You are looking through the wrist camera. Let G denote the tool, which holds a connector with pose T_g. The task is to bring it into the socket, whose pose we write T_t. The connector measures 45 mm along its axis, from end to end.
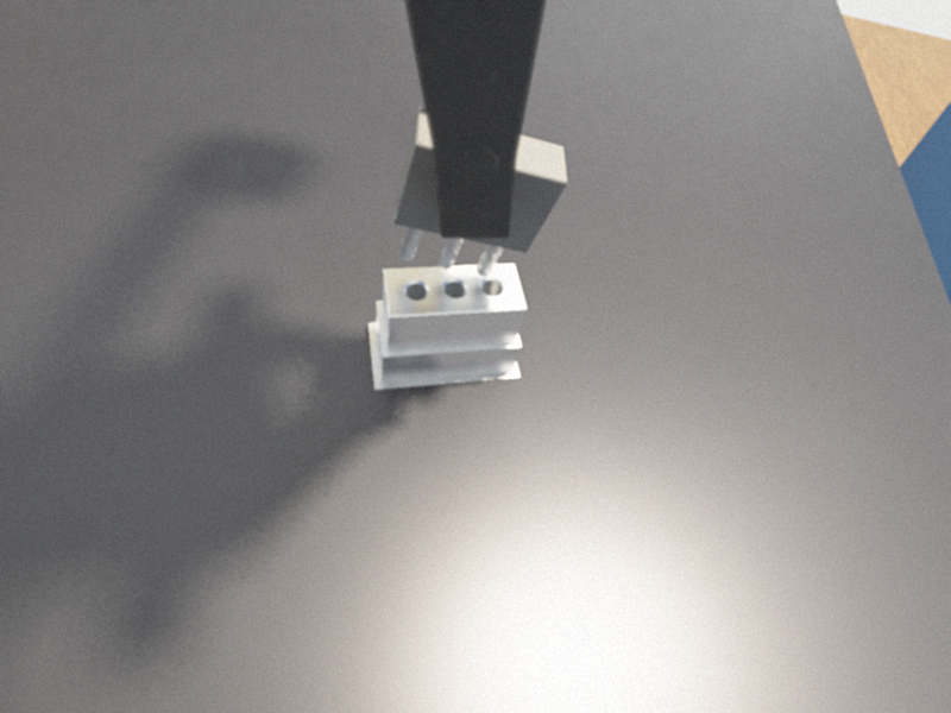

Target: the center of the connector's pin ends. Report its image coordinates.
(445, 262)

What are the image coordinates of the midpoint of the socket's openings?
(455, 288)

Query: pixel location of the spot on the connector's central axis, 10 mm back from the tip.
(454, 241)

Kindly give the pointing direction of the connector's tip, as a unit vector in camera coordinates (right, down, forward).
[-0.30, 0.48, 0.82]

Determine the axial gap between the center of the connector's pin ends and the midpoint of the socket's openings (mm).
6.5 mm

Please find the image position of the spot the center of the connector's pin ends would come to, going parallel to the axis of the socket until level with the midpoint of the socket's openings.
(443, 276)

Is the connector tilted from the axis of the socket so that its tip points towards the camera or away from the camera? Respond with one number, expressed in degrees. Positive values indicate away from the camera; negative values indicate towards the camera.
1

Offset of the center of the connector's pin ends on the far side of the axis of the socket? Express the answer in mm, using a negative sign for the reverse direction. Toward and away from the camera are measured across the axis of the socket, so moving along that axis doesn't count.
3.8

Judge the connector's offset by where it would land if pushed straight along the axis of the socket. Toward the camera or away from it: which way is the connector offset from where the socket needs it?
Away

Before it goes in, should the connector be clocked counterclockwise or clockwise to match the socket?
counterclockwise

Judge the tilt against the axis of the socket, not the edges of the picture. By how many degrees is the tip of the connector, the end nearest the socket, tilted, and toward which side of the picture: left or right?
9° to the left

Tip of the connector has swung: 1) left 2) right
1

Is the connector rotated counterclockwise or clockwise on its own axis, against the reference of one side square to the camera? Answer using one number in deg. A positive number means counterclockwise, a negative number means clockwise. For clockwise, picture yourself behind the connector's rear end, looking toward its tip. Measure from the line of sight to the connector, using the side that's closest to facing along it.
16

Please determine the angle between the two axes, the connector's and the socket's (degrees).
9°
